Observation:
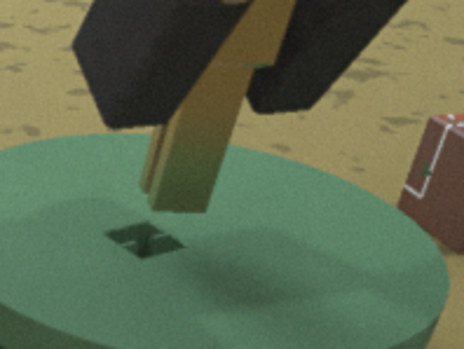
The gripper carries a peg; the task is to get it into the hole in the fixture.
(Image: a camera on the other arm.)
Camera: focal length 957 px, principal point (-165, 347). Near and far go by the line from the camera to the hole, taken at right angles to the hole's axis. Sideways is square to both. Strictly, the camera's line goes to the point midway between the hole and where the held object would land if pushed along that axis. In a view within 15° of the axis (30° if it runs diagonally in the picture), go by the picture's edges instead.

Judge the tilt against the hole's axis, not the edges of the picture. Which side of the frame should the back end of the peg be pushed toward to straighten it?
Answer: Left
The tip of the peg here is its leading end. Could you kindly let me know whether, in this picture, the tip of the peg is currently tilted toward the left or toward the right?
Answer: The tip is tilted toward the left.
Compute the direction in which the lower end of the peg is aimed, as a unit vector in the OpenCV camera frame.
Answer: [-0.04, 0.77, 0.64]
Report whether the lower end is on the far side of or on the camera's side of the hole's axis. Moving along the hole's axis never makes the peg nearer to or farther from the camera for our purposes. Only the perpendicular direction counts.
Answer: far side
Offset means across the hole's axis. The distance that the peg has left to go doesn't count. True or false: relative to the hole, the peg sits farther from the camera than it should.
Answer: True
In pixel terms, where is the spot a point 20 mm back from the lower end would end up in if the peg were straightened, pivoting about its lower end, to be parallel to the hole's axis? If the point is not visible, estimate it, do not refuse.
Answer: (201, 59)
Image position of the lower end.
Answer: (171, 198)
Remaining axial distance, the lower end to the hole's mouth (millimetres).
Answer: 6.4 mm
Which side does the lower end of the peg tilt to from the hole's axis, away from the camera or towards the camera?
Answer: away
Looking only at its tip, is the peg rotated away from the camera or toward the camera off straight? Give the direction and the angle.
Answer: Away from the camera, 4°
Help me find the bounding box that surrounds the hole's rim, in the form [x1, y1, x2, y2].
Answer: [103, 222, 188, 257]
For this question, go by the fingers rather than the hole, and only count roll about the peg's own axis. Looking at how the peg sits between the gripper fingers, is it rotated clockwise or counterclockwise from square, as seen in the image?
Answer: Clockwise
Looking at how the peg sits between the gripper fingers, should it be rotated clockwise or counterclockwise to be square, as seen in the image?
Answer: Counterclockwise
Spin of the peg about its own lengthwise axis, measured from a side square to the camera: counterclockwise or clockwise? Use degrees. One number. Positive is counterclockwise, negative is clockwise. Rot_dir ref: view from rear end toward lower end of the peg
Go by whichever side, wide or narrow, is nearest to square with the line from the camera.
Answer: 23
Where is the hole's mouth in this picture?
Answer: (145, 239)
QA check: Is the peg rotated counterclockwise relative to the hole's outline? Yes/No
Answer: No
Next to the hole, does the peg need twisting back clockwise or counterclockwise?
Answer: counterclockwise
